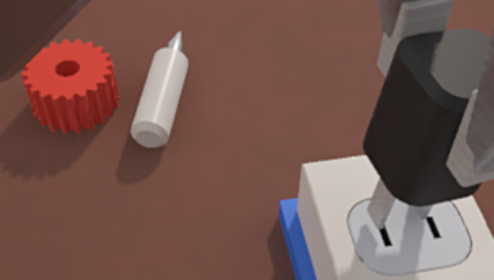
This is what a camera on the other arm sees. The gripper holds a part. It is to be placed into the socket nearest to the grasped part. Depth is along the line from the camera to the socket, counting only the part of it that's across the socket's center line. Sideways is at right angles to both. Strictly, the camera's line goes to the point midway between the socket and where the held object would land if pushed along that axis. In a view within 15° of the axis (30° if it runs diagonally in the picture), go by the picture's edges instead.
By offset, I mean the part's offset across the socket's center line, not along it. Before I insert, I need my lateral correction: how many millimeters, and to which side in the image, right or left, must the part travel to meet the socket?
4.2 mm, right

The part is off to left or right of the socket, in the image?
Left

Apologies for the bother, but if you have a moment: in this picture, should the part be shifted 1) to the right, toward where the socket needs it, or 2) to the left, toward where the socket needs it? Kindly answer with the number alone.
1

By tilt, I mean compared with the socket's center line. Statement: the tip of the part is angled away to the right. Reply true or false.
false

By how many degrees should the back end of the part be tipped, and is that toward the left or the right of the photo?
5°, toward the left.

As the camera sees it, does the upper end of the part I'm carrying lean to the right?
Yes

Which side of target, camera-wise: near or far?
Far.

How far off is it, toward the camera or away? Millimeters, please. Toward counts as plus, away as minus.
-2.7 mm

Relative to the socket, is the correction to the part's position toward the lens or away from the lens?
Toward the lens

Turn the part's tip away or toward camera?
away

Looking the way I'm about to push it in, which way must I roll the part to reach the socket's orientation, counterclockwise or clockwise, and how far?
Clockwise, 9°.

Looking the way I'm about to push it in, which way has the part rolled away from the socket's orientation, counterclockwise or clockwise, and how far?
Counterclockwise, 9°.
